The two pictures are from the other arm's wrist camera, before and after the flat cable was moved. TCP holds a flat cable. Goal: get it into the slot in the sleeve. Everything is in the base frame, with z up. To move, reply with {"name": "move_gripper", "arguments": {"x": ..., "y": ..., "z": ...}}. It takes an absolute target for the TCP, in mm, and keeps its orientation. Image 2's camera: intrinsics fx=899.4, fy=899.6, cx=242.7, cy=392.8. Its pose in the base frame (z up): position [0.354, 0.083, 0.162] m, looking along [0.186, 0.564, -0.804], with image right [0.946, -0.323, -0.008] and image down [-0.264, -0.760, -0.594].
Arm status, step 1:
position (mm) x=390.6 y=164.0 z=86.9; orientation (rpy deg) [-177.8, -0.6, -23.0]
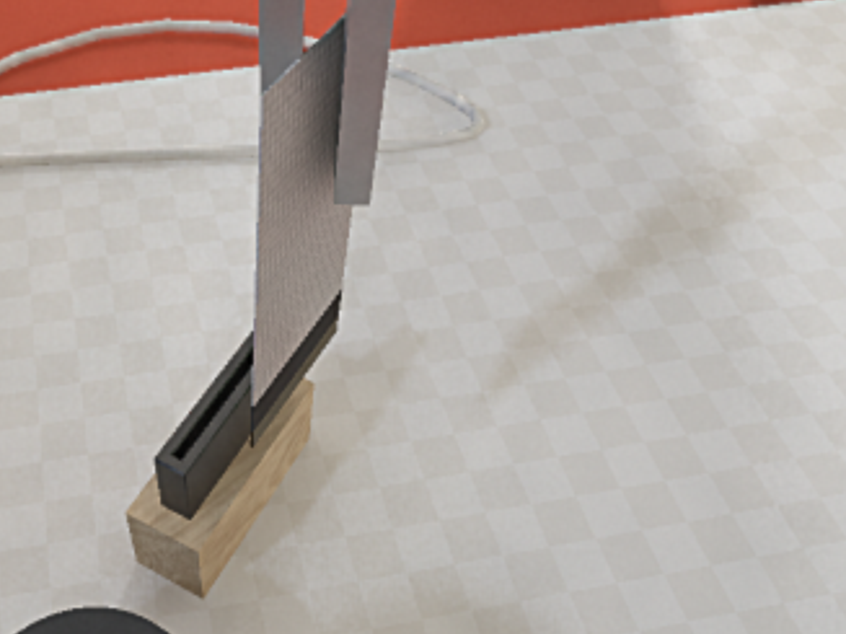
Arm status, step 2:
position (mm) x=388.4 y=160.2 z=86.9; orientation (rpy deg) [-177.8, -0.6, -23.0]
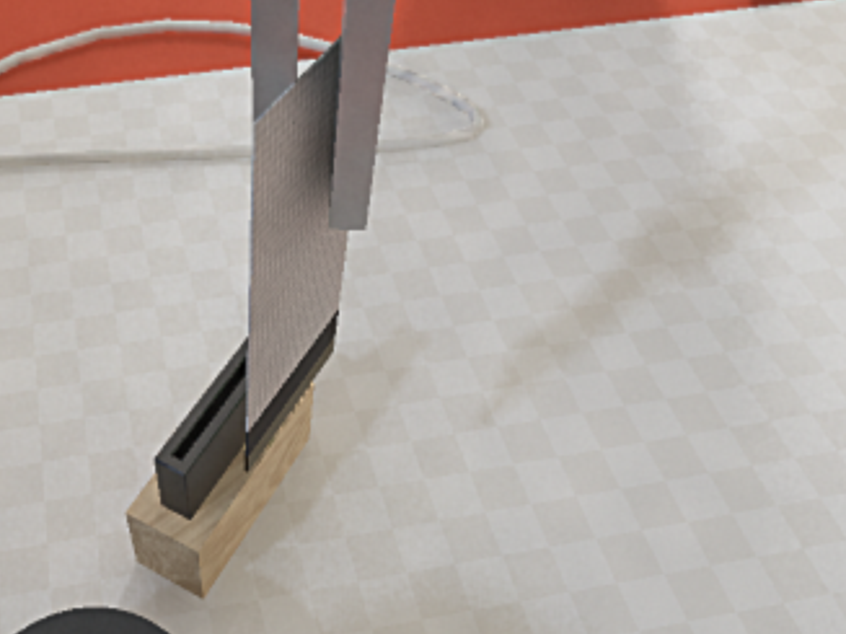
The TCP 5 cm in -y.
{"name": "move_gripper", "arguments": {"x": 388.4, "y": 110.2, "z": 86.9}}

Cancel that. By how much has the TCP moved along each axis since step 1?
x=-2.2 y=-3.8 z=0.0

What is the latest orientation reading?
[-177.8, -0.6, -23.0]
